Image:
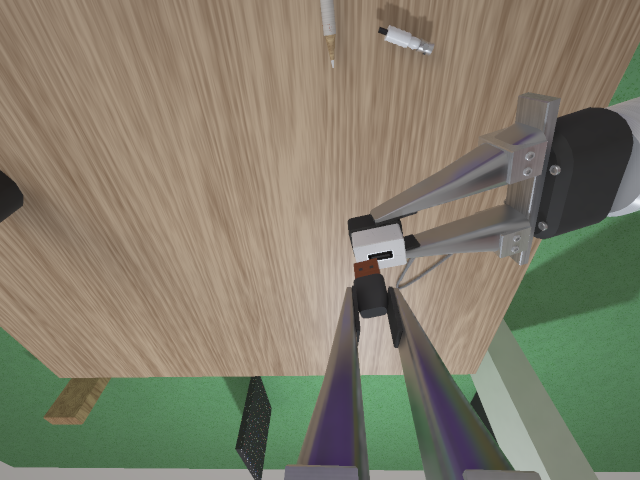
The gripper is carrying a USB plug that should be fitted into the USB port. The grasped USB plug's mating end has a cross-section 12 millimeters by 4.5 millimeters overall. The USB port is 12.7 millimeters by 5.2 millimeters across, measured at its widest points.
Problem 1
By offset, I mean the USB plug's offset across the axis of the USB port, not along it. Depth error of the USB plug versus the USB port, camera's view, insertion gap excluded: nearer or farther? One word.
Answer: nearer
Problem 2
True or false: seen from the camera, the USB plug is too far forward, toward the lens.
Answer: True
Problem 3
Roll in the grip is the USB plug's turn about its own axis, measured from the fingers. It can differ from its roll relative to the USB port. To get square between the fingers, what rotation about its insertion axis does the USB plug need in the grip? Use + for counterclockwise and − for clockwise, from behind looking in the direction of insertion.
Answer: -20°
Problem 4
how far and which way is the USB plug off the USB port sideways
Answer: 8 mm left
